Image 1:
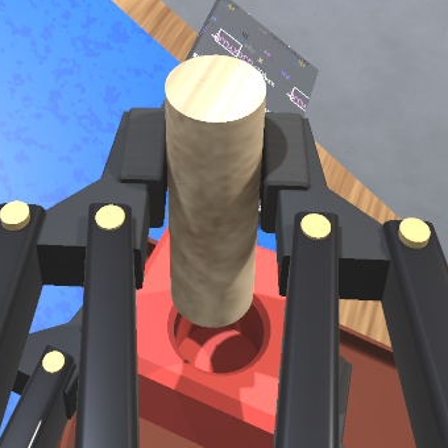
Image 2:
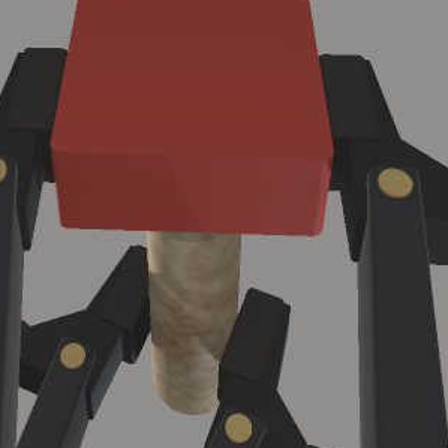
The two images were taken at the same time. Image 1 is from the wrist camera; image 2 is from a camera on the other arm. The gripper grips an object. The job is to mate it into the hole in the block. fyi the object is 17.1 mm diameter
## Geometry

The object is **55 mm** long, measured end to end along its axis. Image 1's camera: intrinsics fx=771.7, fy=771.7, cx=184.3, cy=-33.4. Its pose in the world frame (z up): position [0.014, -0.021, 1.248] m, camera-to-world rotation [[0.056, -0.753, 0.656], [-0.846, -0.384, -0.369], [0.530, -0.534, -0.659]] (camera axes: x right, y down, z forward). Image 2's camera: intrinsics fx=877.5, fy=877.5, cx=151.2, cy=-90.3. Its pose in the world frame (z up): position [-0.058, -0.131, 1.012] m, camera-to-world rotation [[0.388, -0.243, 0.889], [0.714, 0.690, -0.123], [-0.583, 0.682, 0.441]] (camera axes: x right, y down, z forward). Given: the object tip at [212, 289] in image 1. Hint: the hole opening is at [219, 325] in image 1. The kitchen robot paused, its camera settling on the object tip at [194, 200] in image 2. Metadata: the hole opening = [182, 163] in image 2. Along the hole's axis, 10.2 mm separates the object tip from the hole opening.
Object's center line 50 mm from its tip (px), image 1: [215, 108]
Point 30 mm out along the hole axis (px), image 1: [222, 232]
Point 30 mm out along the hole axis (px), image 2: [181, 273]
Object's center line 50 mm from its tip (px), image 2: [193, 360]
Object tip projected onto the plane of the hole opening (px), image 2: [194, 160]
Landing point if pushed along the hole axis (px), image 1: [211, 318]

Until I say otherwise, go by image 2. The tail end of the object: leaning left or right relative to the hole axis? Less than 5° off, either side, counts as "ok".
ok

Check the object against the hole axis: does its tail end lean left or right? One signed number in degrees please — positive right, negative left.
+1

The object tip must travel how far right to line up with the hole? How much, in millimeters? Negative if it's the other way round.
-2.1

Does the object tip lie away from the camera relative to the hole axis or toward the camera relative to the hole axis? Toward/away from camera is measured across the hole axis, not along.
Away

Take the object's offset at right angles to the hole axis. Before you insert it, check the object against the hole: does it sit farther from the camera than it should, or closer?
Farther
